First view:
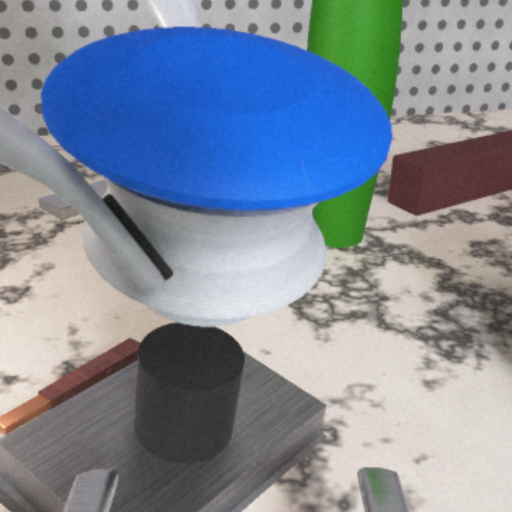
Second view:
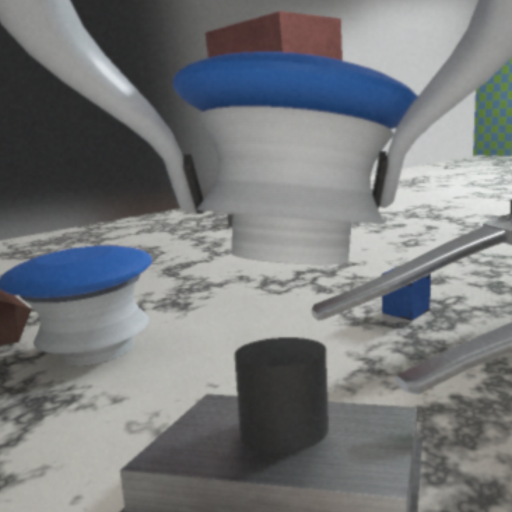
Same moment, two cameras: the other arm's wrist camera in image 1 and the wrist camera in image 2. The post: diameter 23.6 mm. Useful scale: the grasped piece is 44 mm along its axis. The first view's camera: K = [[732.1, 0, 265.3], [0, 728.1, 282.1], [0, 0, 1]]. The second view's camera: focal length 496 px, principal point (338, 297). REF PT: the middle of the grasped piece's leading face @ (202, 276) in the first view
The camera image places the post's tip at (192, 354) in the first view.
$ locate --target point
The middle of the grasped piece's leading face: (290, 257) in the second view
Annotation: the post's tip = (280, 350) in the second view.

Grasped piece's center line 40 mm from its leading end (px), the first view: (223, 92)
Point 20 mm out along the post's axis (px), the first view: (200, 280)
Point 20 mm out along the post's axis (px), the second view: (276, 273)
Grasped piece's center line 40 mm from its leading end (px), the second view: (300, 90)
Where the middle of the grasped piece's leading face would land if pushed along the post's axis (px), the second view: (294, 347)
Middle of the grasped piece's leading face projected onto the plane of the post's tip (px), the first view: (192, 366)
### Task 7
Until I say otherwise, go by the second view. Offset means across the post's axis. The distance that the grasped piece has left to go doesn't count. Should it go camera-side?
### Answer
Yes.
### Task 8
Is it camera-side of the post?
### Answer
No.
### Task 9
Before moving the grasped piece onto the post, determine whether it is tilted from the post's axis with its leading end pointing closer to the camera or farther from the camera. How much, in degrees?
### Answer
Closer, 2 deg
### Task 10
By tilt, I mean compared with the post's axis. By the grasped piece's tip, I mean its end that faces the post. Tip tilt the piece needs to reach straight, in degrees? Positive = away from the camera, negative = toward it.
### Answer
+2°
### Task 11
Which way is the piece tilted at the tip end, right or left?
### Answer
Left
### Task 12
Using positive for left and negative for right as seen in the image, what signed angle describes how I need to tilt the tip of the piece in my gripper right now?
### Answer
-6°
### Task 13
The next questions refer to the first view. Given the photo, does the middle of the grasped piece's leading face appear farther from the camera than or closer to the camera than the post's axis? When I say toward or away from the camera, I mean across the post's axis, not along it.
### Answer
Closer
